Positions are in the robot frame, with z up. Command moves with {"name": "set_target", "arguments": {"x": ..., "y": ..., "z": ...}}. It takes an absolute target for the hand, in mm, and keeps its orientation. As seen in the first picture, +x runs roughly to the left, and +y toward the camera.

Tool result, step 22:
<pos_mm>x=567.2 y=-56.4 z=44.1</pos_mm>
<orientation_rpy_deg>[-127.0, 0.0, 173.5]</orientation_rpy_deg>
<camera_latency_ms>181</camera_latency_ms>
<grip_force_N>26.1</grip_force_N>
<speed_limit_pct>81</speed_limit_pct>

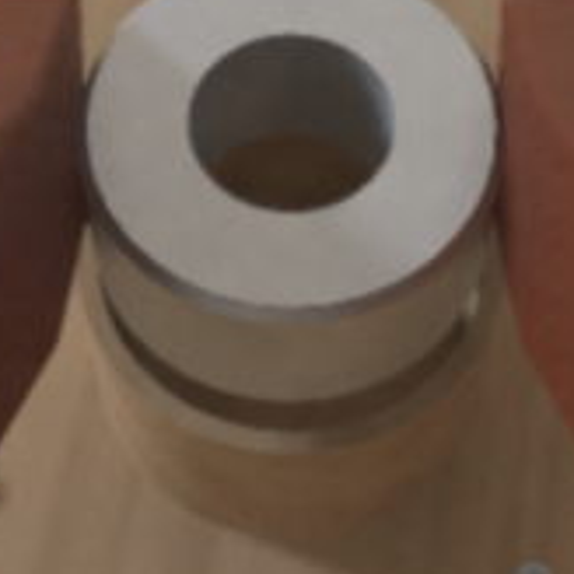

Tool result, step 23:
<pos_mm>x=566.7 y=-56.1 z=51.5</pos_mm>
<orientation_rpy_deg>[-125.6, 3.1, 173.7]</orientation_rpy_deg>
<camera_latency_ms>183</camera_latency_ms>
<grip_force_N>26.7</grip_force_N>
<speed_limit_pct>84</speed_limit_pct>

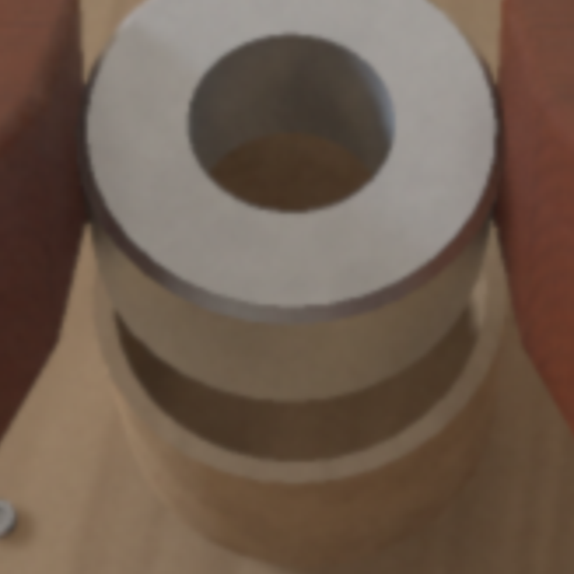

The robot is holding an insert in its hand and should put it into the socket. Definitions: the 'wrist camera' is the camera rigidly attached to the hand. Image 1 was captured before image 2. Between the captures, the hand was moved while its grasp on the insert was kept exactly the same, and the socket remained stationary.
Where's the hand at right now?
x=566.7 y=-56.1 z=51.5
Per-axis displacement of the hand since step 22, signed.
x=-0.5 y=0.3 z=7.4
